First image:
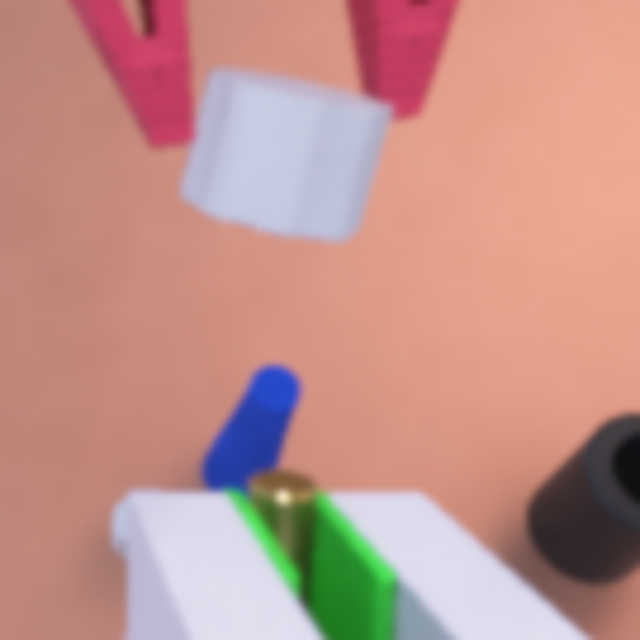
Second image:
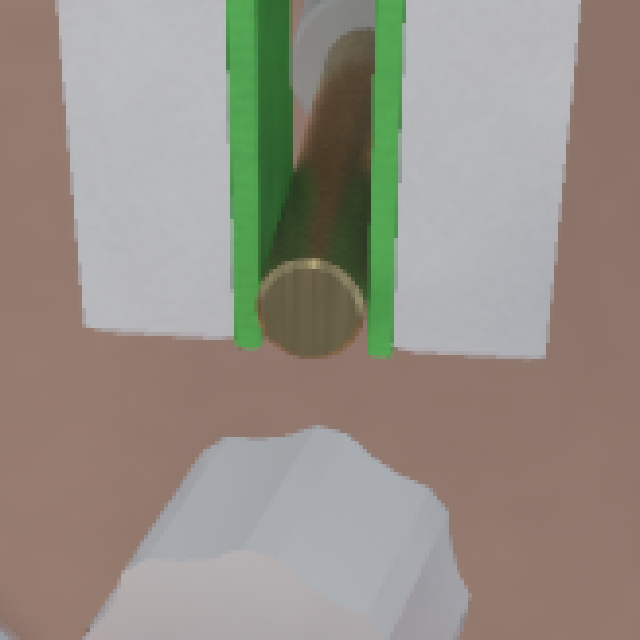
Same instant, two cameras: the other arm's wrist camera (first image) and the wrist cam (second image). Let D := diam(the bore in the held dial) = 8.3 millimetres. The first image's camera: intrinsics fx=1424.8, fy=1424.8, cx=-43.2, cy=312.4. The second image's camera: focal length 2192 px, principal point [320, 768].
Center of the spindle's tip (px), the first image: [284, 481]
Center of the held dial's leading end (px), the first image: [267, 215]
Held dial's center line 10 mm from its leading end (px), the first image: [290, 127]
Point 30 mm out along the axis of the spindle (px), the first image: [304, 232]
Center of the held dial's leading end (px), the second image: [315, 565]
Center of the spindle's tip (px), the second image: [309, 312]
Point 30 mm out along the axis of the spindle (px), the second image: [256, 529]
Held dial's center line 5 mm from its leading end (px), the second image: [291, 608]
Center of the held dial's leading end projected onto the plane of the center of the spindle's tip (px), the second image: [361, 332]
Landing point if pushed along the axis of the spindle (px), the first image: [249, 477]

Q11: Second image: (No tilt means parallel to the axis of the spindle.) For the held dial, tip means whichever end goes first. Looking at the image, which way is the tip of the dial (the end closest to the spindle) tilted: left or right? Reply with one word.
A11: right

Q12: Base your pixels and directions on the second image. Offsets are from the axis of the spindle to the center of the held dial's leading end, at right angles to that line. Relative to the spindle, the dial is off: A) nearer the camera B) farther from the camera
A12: B

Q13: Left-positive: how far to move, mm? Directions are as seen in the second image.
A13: 4.0 mm

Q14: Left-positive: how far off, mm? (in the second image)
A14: -4.0 mm

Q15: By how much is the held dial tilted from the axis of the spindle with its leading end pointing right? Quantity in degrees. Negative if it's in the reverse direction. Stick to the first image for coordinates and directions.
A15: -10

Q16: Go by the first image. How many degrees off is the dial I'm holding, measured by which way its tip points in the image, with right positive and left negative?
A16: -10°
